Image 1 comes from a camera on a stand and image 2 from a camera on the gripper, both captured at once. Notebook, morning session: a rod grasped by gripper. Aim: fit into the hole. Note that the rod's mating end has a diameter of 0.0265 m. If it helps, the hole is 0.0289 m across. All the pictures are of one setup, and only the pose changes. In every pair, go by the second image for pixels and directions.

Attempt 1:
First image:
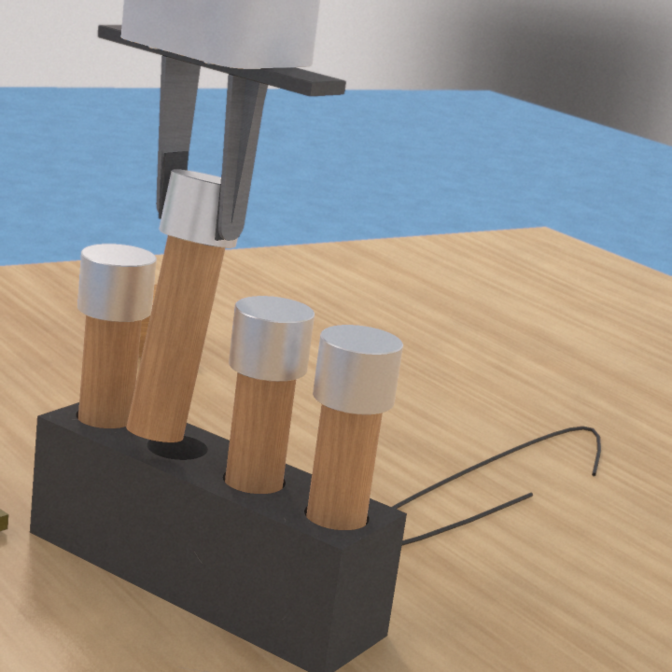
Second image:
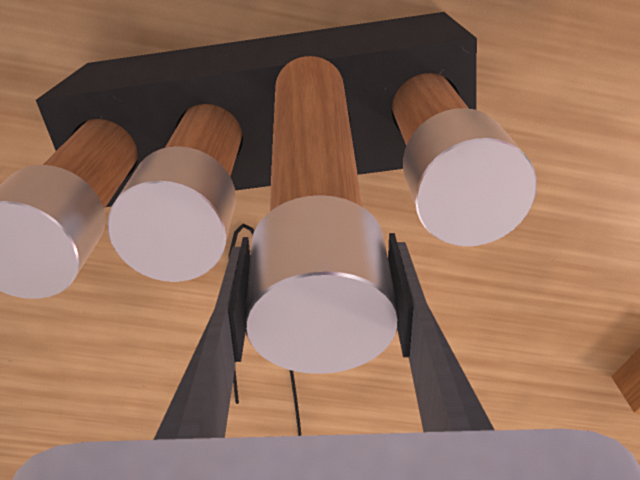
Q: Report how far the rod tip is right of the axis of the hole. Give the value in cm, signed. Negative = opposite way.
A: -0.25
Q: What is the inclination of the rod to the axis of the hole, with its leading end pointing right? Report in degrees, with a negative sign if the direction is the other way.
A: -1
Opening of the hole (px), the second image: x=316, y=122
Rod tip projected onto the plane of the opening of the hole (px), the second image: x=309, y=80
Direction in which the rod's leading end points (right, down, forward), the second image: [-0.04, -0.66, 0.75]

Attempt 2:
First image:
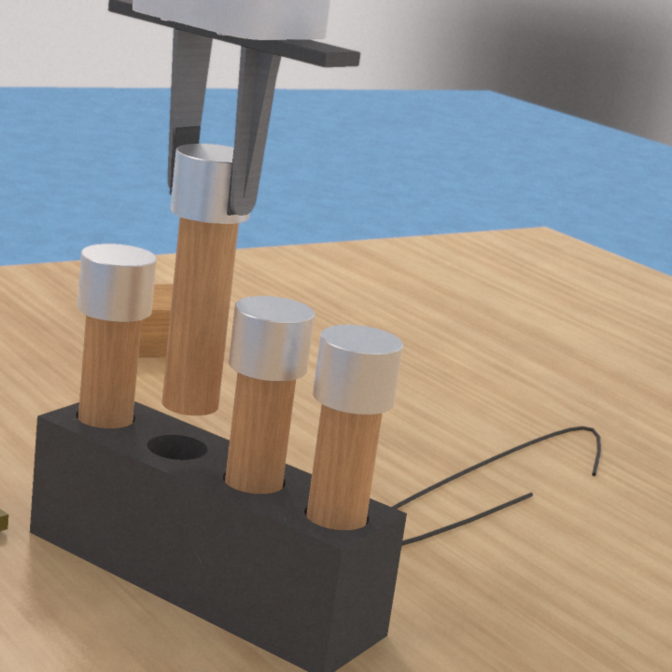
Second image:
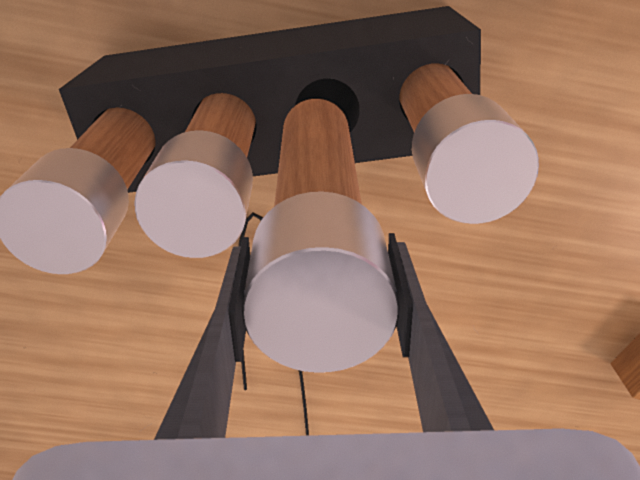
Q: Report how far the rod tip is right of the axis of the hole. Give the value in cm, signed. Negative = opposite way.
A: -0.52
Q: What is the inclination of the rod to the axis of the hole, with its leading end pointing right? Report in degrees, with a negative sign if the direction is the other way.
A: 0
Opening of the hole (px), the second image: x=327, y=111
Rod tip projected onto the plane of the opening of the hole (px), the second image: x=315, y=112
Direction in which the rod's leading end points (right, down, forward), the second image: [-0.02, -0.51, 0.86]

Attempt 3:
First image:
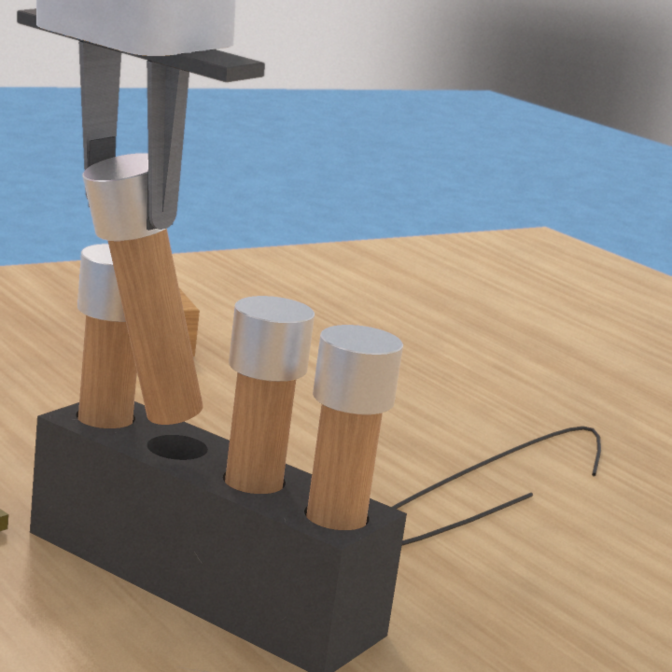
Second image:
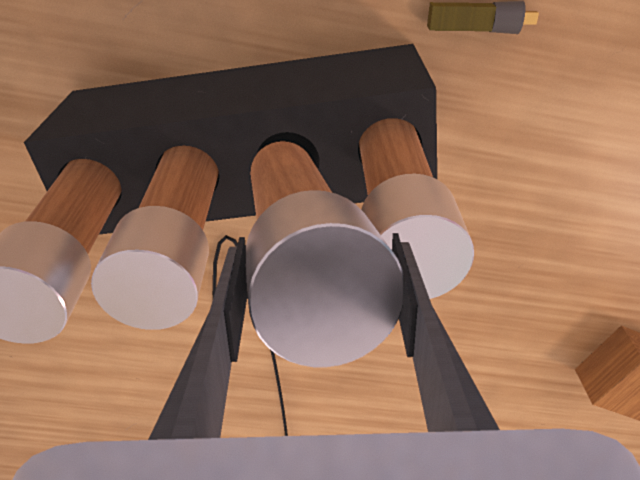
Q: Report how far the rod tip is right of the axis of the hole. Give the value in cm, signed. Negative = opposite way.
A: -0.19
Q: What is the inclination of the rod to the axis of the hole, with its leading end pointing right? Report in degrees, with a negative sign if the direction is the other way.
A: -6
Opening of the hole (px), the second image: x=287, y=161
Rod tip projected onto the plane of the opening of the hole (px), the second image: x=284, y=151
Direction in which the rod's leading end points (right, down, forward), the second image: [-0.15, -0.34, 0.93]
